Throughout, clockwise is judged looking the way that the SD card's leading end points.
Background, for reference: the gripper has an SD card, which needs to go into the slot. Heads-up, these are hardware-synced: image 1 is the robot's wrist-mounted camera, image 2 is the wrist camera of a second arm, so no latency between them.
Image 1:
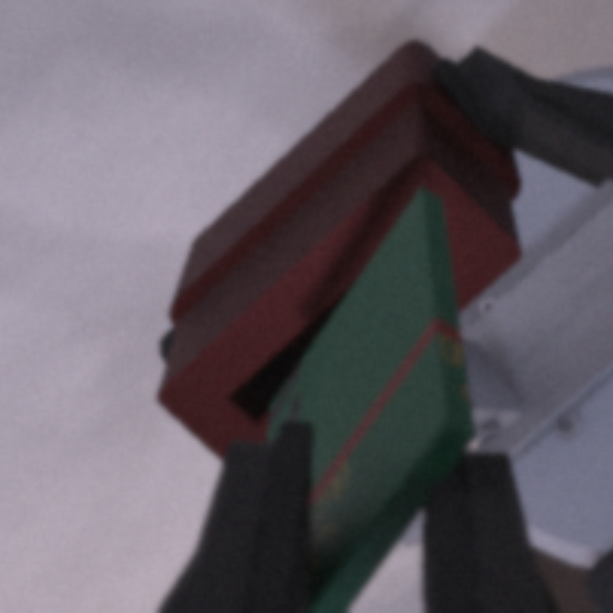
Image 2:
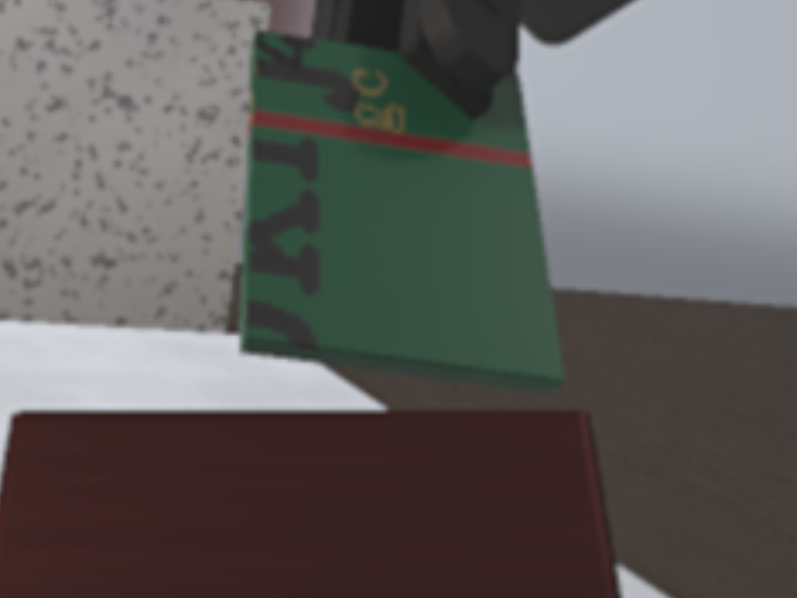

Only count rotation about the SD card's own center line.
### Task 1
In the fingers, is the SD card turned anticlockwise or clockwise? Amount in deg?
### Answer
30.6 deg clockwise
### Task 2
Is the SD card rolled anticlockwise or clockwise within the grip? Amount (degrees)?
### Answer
30.6 deg clockwise
